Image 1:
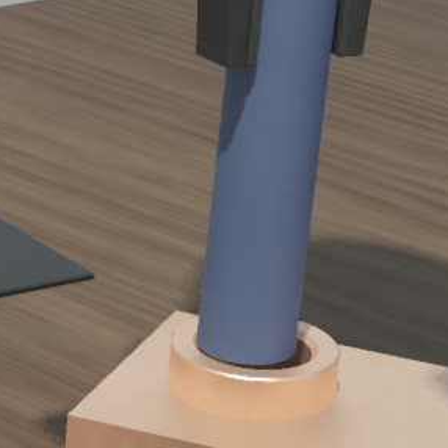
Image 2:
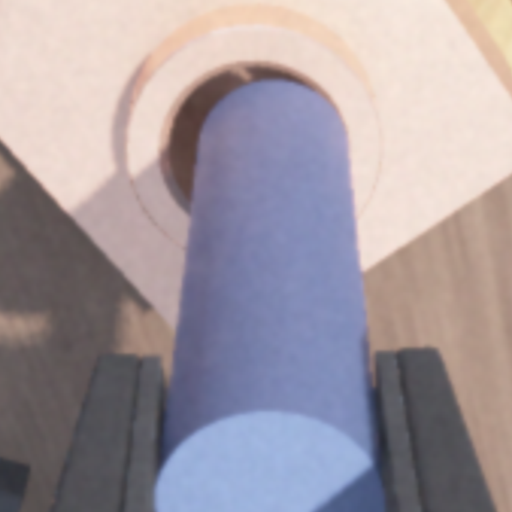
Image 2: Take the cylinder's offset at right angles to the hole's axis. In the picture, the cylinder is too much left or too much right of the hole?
Too much right

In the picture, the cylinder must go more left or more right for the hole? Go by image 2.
More left

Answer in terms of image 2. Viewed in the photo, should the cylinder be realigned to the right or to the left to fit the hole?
Left
